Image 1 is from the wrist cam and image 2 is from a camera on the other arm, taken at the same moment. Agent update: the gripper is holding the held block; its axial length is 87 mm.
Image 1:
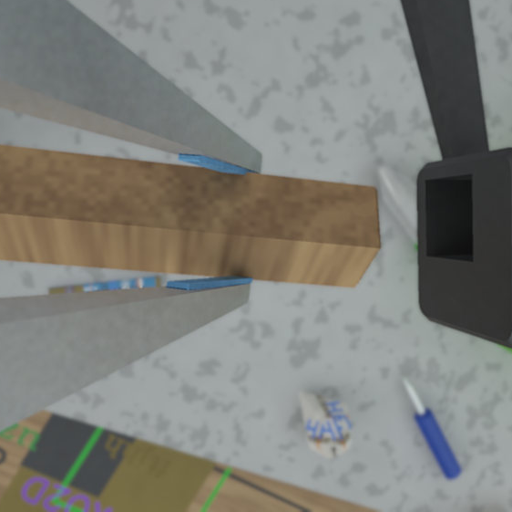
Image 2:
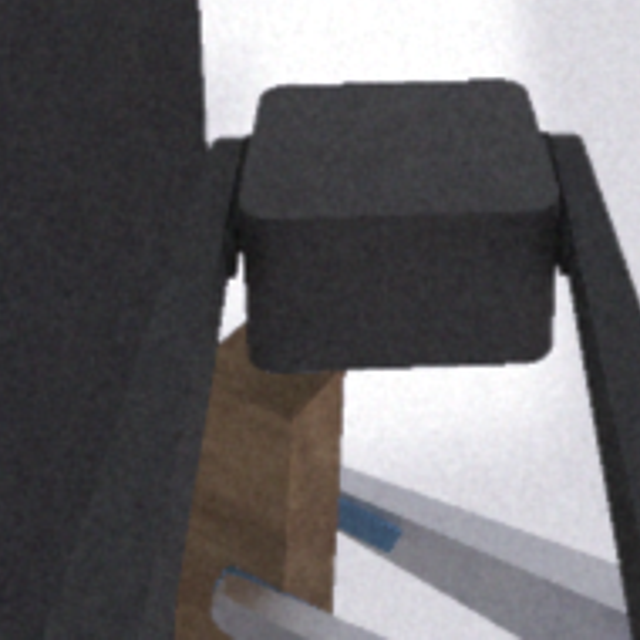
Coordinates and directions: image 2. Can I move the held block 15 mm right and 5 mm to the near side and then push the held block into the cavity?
Not yet. Tilt the held block's rear end 5° right and 7° to the far side, pivoting on its leading end. Twist it 30° clockwise, as seen from its rear end. Then make that move, and push it straight in.

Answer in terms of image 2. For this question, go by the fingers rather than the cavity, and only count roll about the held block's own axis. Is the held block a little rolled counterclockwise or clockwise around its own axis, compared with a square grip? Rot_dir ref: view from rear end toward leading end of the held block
counterclockwise
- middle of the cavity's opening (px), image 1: (447, 218)
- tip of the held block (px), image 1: (367, 239)
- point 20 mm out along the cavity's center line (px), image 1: (347, 220)
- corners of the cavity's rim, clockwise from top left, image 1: (425, 179), (472, 173), (473, 262), (426, 256)
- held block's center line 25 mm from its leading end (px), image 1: (246, 227)
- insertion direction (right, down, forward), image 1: [0.96, -0.03, 0.28]
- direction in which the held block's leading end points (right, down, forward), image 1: [0.97, 0.09, 0.21]
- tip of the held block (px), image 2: (266, 363)
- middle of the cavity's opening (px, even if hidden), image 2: (370, 314)
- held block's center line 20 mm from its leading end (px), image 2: (261, 490)
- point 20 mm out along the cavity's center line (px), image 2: (372, 434)
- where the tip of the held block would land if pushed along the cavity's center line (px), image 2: (263, 297)
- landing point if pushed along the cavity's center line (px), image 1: (416, 237)

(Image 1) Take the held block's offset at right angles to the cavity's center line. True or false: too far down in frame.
True

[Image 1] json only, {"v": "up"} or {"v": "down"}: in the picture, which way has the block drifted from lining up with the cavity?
{"v": "down"}
